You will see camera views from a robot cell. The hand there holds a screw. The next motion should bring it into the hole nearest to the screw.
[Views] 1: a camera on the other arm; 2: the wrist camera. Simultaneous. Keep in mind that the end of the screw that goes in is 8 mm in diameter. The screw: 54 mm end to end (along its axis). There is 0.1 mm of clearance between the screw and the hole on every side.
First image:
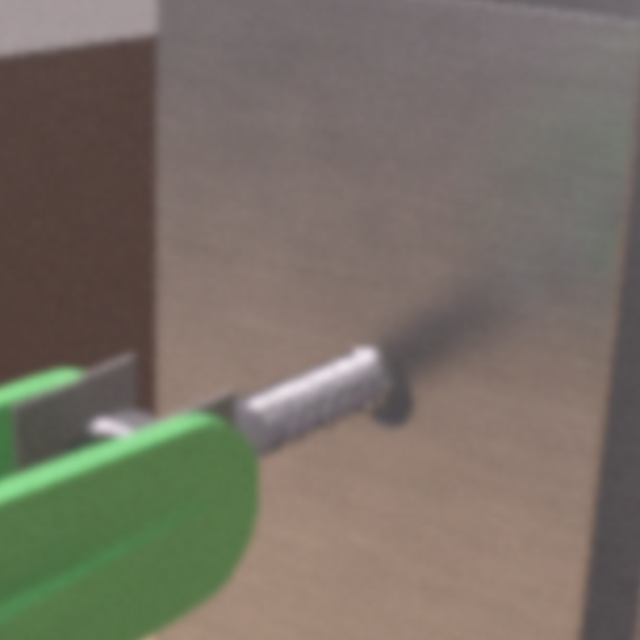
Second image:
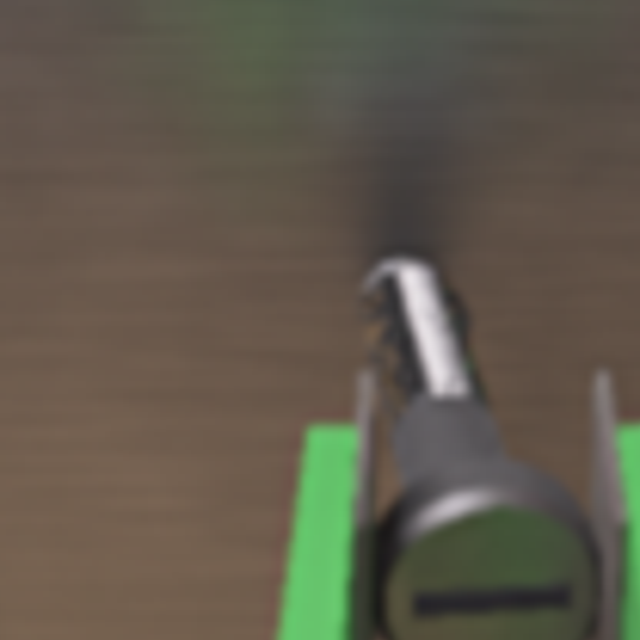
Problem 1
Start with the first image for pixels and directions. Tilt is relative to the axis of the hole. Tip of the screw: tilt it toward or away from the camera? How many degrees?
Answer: Toward, 4°

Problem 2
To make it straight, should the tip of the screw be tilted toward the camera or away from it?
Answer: The tip should be tilted 4° toward the camera.

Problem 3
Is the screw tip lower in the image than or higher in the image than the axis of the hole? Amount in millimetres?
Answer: 3.7 mm higher

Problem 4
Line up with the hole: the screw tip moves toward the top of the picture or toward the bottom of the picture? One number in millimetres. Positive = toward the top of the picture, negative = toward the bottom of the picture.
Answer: -3.7

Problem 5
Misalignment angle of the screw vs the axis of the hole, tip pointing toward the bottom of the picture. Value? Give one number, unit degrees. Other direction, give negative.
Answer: 0
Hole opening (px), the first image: (387, 399)
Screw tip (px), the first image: (366, 377)
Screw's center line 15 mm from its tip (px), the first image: (304, 404)
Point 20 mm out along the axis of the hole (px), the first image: (297, 442)
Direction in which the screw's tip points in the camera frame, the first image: [0.61, -0.33, 0.72]
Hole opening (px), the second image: (422, 324)
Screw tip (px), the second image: (405, 302)
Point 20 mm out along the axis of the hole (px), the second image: (435, 427)
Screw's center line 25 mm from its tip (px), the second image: (439, 418)
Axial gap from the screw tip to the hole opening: 2.8 mm
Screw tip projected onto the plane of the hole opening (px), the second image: (403, 289)
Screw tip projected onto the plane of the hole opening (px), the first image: (378, 372)
